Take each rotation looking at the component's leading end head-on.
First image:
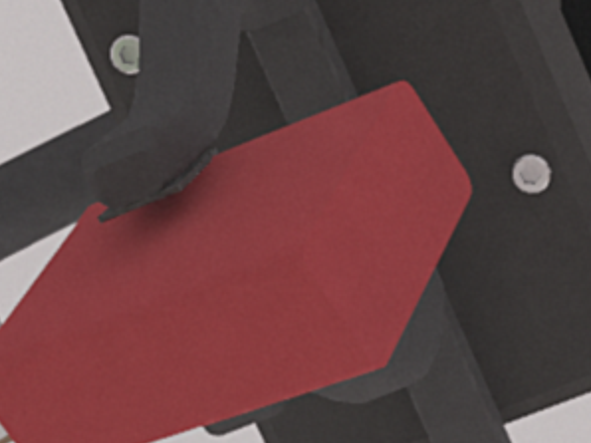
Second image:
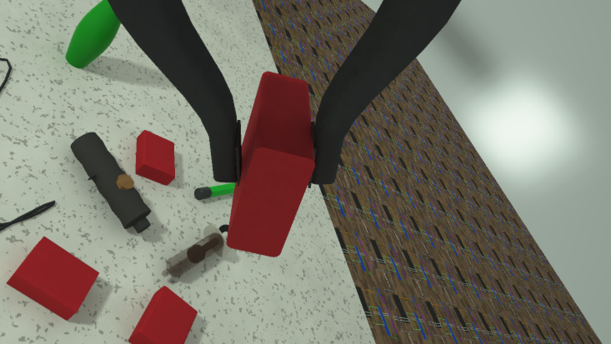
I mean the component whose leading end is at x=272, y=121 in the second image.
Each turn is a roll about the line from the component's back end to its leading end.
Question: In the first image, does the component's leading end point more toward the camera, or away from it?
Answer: toward

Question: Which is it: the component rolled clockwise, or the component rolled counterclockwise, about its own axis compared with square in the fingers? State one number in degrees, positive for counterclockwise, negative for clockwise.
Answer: 14
